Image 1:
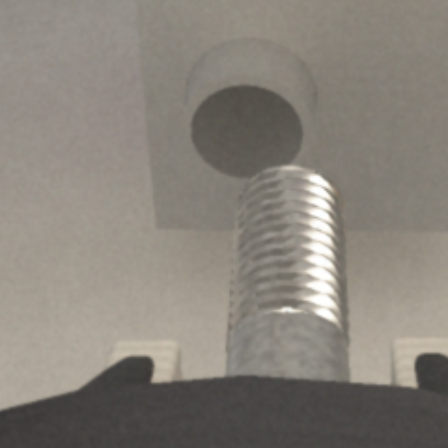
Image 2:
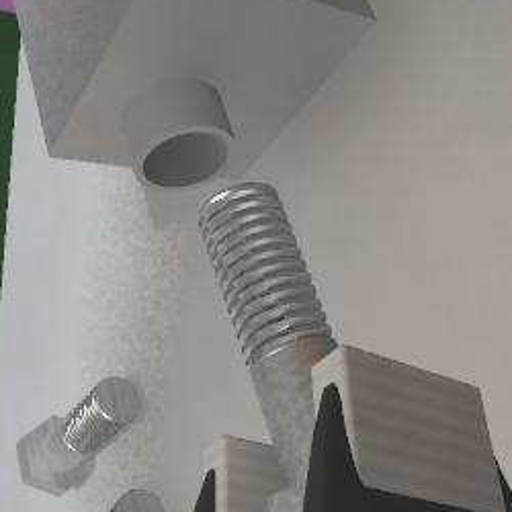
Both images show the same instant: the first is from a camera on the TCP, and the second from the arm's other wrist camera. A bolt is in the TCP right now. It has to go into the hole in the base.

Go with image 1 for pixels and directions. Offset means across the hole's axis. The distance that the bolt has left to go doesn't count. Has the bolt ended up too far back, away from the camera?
Yes
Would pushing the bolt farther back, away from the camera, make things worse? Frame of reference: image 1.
Yes
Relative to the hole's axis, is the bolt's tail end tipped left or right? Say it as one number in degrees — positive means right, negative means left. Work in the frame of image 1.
1.9
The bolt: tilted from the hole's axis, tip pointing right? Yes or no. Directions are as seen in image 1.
no
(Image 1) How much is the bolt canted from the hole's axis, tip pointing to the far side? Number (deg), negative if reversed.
-0.5
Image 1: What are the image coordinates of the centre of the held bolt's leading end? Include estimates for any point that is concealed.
(290, 206)
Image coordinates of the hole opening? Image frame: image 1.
(246, 133)
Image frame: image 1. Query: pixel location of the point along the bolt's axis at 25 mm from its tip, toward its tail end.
(287, 366)
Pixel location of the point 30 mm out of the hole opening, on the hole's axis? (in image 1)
(226, 303)
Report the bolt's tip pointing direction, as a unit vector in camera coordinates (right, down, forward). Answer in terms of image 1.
[-0.01, -0.59, 0.81]
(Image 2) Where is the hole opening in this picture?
(186, 161)
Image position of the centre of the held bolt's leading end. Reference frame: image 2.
(237, 206)
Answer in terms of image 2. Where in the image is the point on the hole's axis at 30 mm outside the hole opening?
(242, 346)
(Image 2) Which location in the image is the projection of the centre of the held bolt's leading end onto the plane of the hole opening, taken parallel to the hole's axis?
(215, 139)
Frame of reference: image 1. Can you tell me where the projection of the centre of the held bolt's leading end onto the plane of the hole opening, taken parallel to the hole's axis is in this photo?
(294, 147)
